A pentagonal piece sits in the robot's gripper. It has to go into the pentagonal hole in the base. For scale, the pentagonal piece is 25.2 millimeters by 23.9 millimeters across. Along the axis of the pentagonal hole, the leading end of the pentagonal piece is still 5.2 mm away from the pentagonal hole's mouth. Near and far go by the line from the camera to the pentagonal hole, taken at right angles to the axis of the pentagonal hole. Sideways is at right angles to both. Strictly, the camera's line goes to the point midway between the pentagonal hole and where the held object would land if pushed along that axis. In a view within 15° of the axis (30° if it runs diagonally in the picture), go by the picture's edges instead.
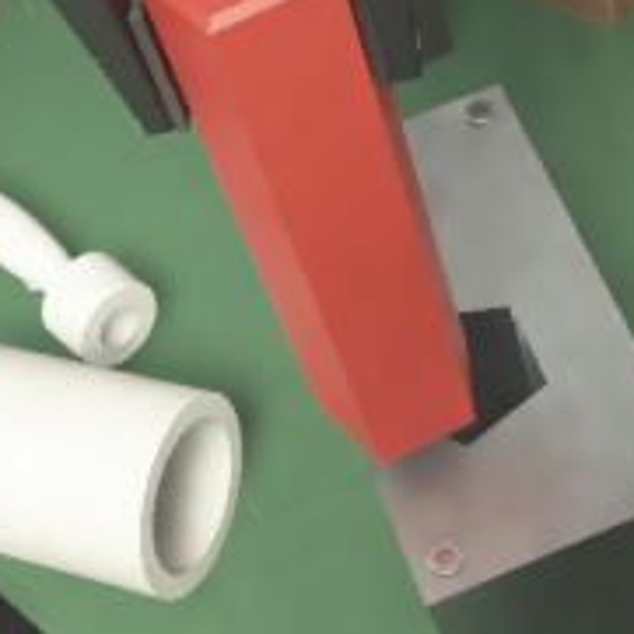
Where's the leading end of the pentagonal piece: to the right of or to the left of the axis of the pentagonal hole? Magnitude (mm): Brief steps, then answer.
Tip at (404, 395), pentagonal hole at (463, 371)
Gap along the axis ≈ 5.2 mm
Pushed straight in, it lands at (410, 412)
Its miss has a component of 63.3 px left
Scale that way ≈ 6.3 px/mm
Offset = 63.3 / 6.3 = 10.0 mm
Final answer: left, 10.0 mm

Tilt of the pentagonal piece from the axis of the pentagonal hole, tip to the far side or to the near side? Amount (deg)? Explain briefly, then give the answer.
If it were straight, the pentagonal piece would be seen about 33° from end-on
It's seen about 35° from end-on
Its upper end leans 35 - 33 = 2° to the far side, so its tip points to the near side
Final answer: near side, 2°

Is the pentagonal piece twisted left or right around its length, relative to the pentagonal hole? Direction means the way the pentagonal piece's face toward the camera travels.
left

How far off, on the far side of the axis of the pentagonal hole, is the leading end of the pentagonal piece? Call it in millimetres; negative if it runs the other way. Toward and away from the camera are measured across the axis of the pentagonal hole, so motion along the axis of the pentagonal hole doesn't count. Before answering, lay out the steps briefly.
Tip at (404, 395), pentagonal hole at (463, 371)
Gap along the axis ≈ 5.2 mm
Pushed straight in, it lands at (410, 412)
Its miss has a component of 22.5 px to the near side
Scale that way ≈ 5.27 px/mm
Offset = 22.5 / 5.27 = 4.3 mm
Final answer: -4.3
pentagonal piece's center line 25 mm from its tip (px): (369, 302)
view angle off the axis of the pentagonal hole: 34°
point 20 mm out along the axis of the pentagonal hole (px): (441, 300)
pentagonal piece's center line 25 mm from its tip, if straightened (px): (371, 305)
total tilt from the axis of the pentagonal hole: 1°
